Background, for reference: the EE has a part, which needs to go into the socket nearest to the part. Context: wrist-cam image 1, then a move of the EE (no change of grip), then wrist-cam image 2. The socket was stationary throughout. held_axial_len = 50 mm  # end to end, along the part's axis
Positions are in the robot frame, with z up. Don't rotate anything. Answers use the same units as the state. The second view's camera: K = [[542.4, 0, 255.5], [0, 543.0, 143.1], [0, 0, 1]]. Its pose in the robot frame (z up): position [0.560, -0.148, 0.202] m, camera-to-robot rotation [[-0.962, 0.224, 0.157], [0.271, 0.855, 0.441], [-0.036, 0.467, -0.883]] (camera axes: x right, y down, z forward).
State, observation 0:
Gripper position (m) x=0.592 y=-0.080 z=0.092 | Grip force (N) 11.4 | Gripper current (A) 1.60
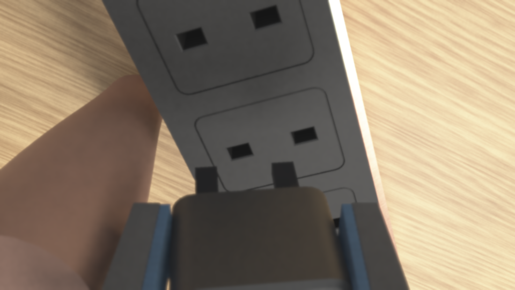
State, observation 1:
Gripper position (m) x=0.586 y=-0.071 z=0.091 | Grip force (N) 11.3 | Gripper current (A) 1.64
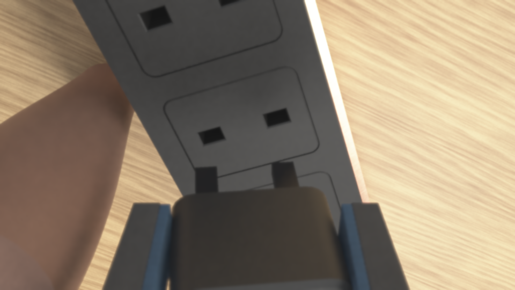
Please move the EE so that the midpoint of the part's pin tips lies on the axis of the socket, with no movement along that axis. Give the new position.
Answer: x=0.586 y=-0.071 z=0.091

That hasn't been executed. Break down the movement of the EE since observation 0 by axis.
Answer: x=-0.006 y=0.009 z=-0.001
